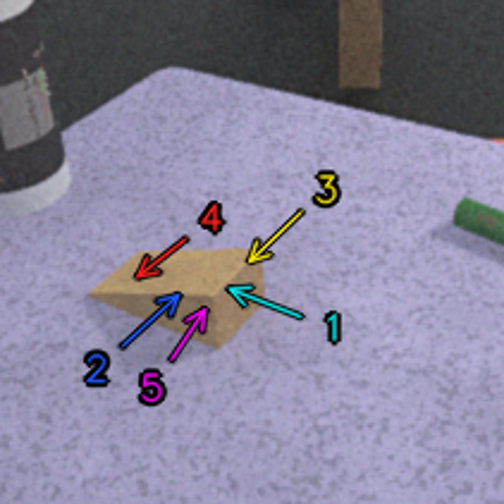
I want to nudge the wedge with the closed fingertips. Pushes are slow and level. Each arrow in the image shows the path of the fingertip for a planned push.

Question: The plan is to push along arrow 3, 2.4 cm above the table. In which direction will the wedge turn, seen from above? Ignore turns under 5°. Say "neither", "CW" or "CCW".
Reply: CW
